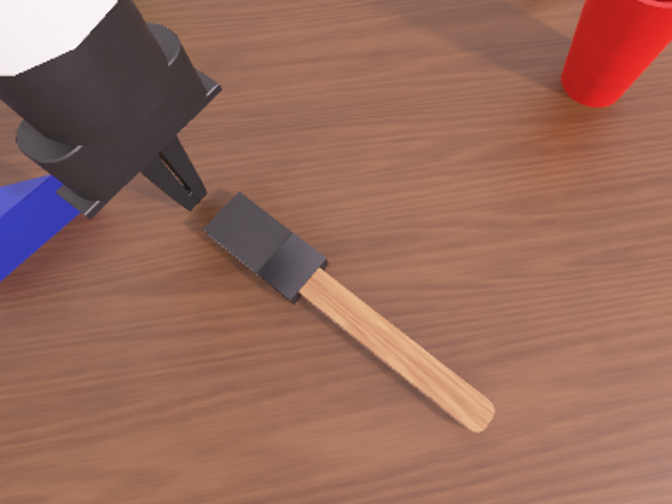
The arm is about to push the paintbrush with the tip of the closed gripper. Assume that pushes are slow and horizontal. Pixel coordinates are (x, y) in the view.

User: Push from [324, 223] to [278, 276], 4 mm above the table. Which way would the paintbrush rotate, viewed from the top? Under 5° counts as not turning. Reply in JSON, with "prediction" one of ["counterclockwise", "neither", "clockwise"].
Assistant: {"prediction": "counterclockwise"}
